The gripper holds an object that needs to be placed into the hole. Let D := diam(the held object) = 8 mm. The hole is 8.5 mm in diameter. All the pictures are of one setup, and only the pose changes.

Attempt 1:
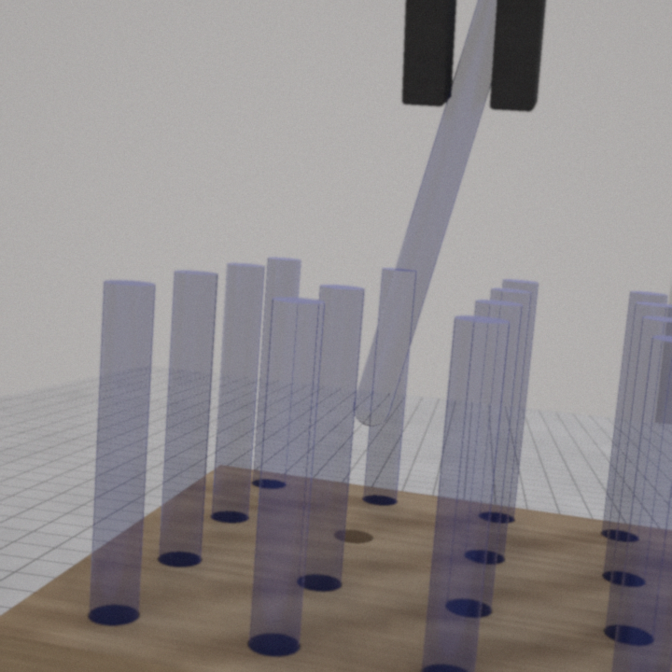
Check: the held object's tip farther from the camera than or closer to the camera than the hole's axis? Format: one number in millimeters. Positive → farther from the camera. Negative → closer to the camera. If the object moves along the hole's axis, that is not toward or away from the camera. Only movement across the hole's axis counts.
4.7

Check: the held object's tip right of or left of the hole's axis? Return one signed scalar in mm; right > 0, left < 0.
0.8

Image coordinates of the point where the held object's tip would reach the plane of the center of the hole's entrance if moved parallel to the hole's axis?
(357, 529)

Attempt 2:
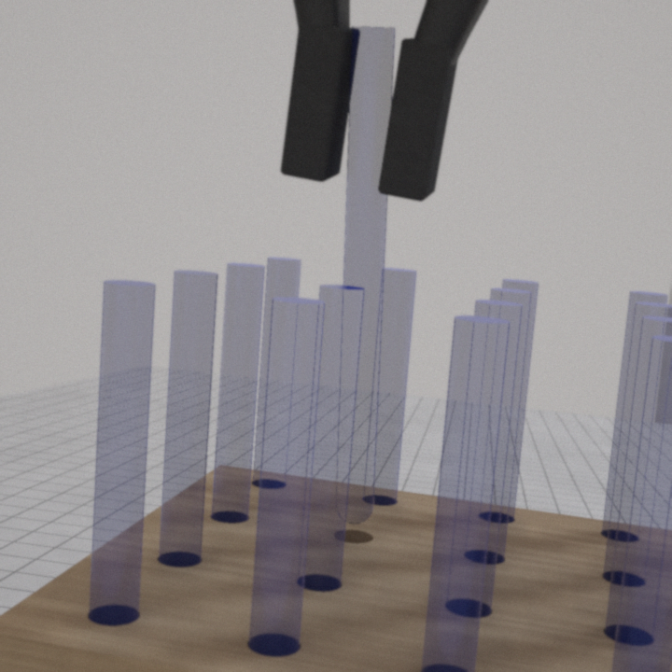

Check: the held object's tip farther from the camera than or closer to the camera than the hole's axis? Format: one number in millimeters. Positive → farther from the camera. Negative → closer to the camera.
0.2

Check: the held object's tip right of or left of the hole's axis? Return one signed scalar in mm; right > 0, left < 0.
-0.2

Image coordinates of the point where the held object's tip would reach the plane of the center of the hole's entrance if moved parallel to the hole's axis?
(352, 536)

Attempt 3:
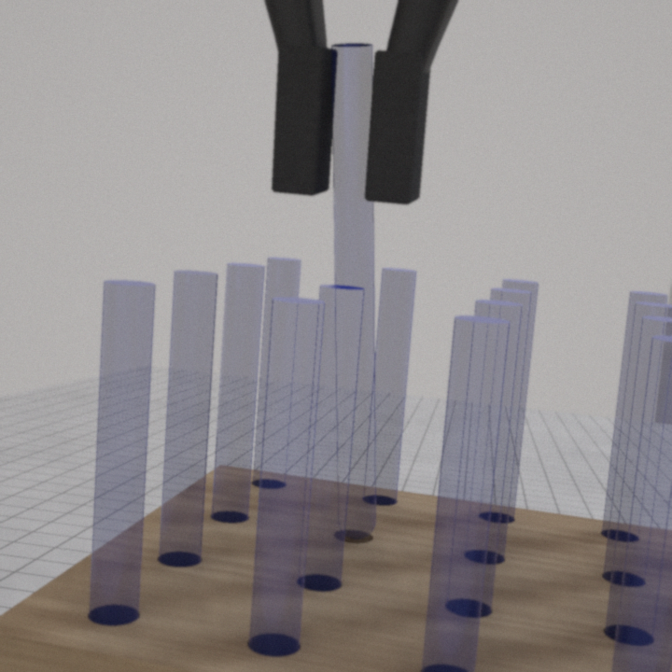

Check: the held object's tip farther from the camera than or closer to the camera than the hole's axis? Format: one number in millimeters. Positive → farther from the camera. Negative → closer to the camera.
-1.3

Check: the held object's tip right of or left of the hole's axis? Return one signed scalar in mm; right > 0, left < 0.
0.8

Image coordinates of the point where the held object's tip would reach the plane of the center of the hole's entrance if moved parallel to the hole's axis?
(357, 538)

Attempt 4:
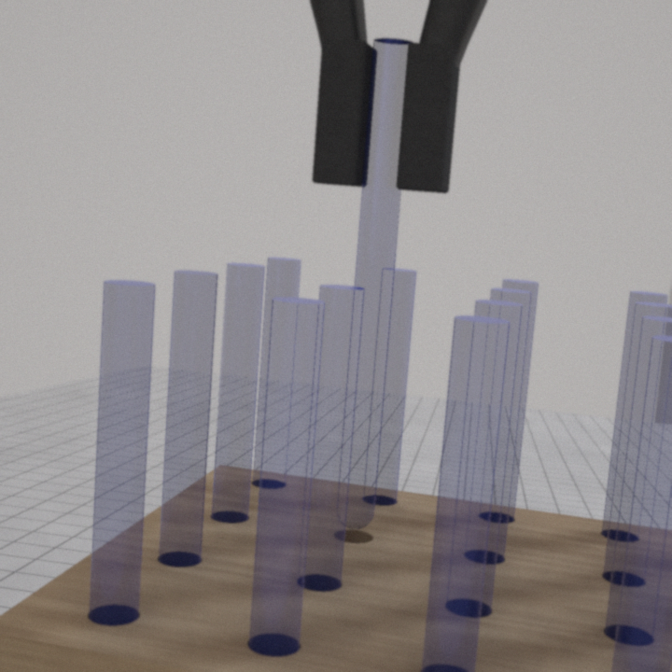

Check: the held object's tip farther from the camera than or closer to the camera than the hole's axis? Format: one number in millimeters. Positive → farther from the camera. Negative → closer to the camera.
0.0

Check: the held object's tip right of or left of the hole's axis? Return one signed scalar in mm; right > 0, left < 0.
0.0

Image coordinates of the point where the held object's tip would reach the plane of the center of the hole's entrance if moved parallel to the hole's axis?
(353, 536)

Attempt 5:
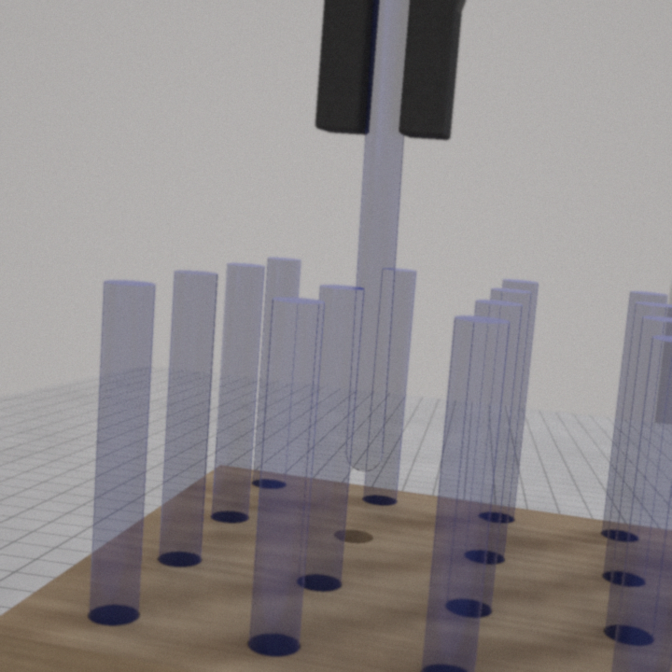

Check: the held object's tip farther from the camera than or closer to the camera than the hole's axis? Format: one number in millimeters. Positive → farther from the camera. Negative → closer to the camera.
6.1

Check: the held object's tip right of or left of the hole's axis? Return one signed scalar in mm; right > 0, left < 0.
0.9

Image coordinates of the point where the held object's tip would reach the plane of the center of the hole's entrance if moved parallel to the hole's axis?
(358, 527)

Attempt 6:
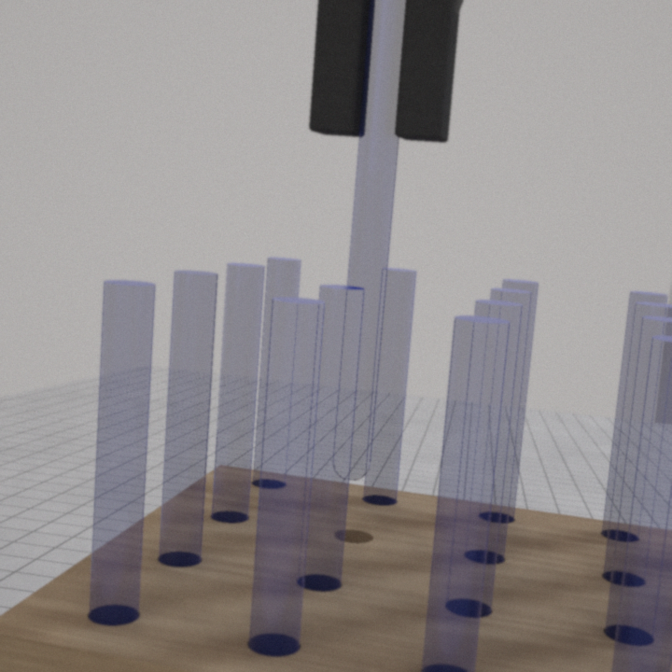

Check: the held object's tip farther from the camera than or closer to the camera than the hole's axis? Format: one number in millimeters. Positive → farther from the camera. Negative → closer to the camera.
1.2

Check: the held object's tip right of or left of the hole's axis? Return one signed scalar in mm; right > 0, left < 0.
-1.7

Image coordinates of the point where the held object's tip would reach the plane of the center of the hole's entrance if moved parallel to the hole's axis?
(345, 533)

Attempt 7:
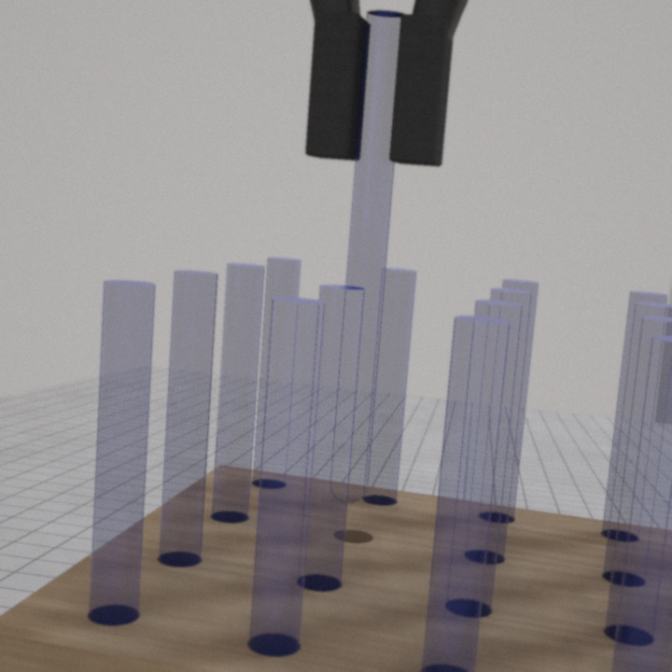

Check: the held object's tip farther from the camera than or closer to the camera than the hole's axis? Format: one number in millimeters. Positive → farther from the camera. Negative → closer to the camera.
0.7

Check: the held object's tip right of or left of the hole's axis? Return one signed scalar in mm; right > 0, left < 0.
-1.8

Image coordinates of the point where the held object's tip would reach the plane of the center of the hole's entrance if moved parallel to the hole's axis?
(344, 534)

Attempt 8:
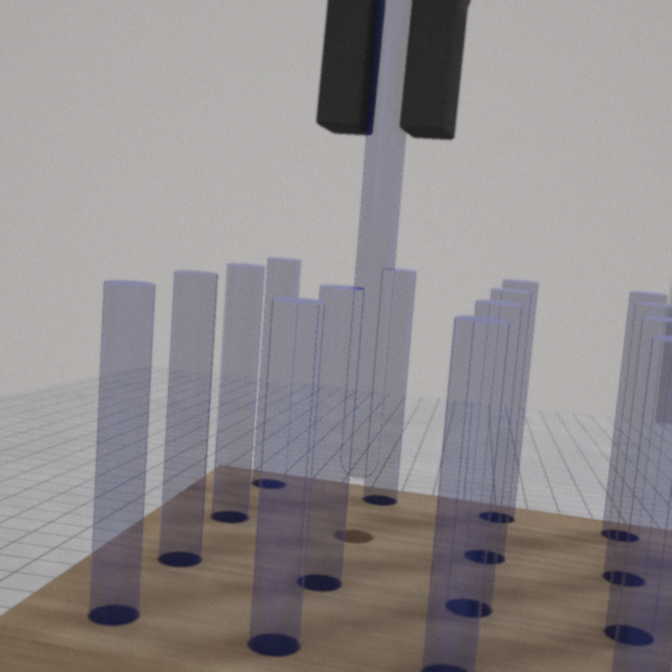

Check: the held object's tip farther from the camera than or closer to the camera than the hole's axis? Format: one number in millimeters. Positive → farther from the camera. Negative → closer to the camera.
-0.1

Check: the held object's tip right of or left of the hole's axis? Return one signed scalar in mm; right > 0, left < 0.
0.0

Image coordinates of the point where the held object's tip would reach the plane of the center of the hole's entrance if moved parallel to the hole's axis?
(353, 536)
